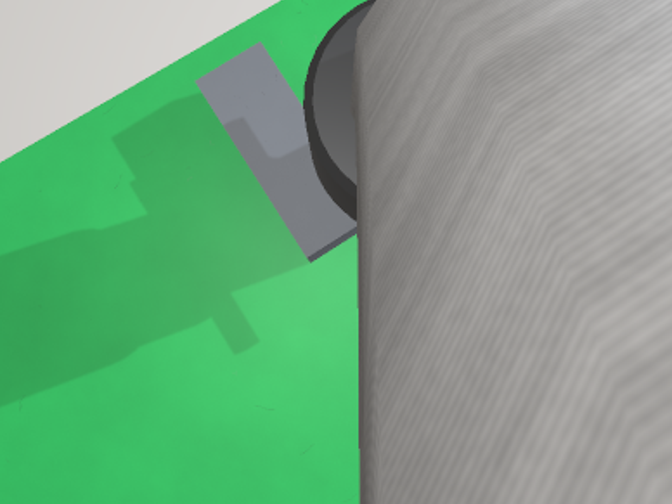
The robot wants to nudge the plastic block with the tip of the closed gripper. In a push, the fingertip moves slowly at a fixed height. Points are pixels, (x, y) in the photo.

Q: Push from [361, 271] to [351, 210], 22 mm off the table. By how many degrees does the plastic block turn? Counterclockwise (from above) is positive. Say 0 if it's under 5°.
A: 9
